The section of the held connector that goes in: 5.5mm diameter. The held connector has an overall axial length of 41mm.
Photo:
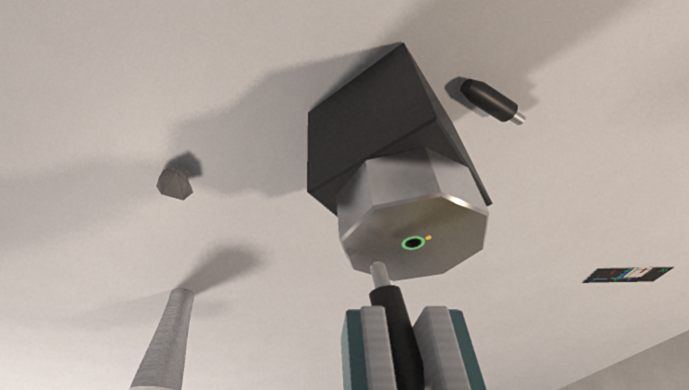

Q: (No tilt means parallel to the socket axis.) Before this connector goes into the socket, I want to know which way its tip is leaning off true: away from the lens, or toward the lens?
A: Toward the lens
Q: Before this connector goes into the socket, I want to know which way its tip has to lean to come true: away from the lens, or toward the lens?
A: Away from the lens
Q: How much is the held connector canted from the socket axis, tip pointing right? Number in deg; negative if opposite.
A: -6
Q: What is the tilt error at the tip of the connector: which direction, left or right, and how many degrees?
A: Left, 6°
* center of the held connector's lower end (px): [376, 264]
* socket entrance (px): [413, 243]
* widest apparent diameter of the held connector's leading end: 11 px
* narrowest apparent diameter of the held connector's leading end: 5 px
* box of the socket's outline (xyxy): [404, 238, 421, 247]
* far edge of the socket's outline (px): [413, 247]
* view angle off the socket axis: 56°
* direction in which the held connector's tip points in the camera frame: [-0.11, -0.75, 0.65]
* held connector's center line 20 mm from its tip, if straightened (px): [385, 318]
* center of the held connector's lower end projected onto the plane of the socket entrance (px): [374, 247]
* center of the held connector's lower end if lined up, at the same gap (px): [417, 260]
